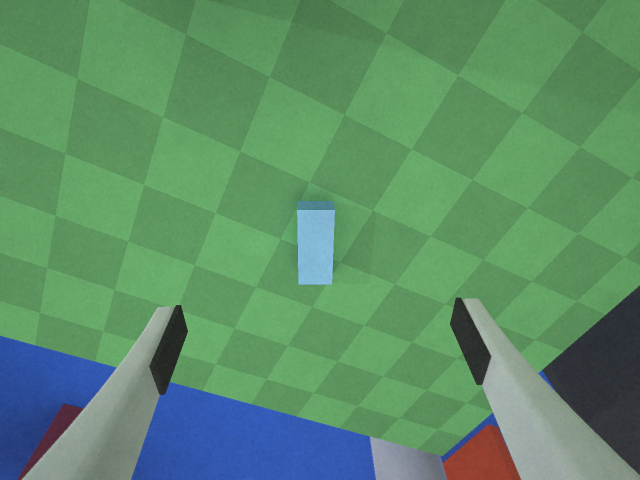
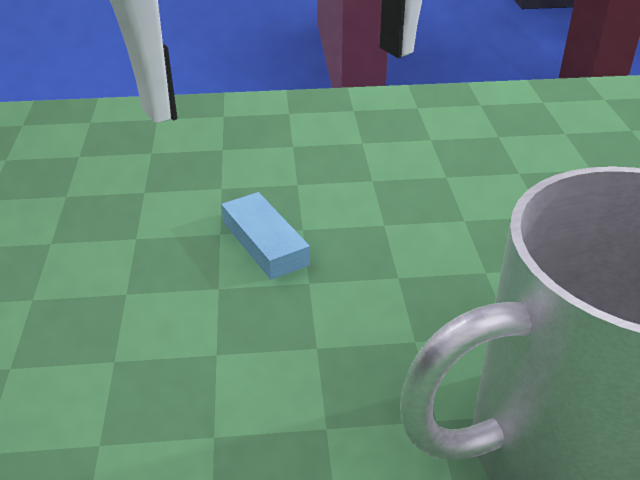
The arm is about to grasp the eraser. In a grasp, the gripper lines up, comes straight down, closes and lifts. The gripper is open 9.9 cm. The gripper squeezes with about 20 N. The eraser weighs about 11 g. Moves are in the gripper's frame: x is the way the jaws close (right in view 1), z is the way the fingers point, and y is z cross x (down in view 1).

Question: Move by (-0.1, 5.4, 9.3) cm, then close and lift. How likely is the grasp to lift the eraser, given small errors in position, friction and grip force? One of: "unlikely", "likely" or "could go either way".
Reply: likely

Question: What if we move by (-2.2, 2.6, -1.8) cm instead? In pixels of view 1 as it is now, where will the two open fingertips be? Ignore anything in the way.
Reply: (124, 406) and (395, 398)

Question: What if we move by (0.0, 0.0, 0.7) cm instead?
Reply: (189, 305) and (446, 298)

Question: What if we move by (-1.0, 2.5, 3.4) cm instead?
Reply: (192, 306) and (399, 300)
